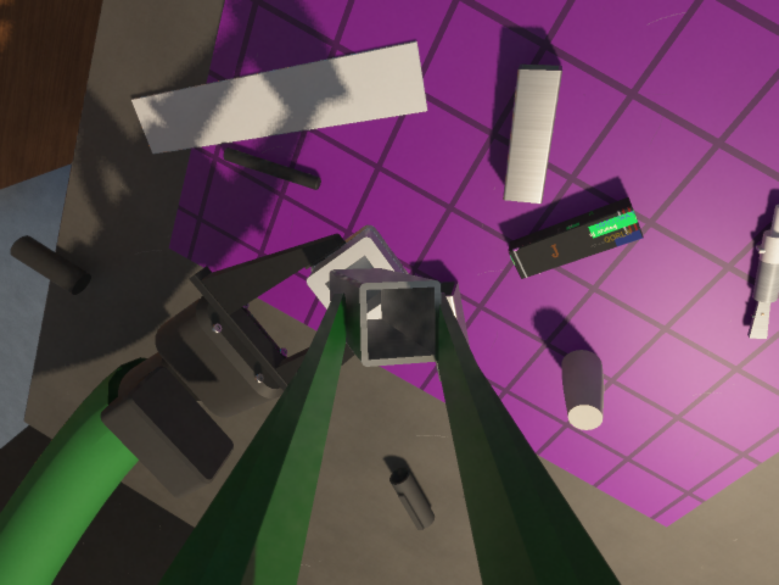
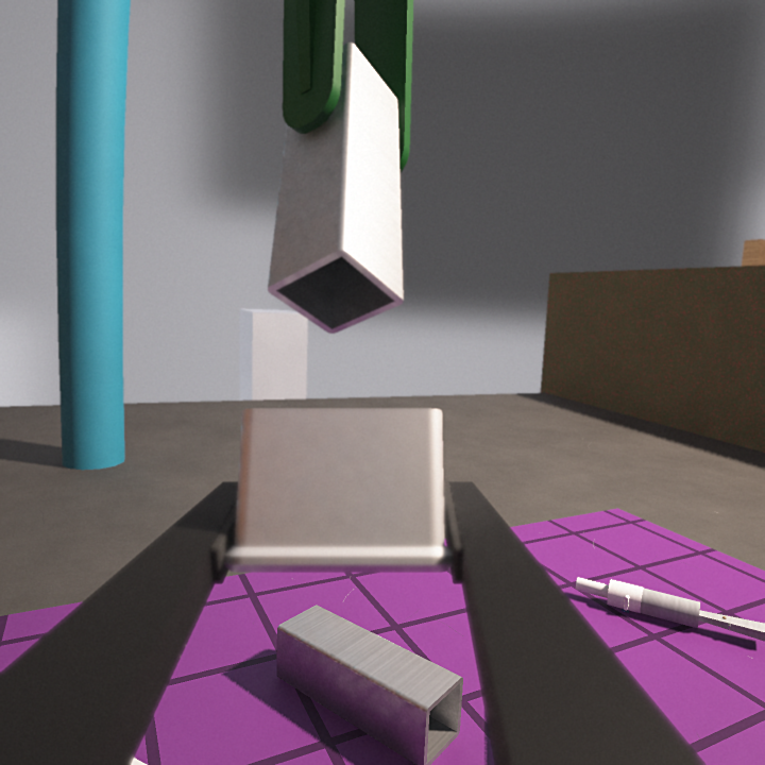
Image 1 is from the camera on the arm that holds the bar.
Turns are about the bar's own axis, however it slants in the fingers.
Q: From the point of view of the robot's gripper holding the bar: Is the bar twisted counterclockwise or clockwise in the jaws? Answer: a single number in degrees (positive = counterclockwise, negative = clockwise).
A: 1
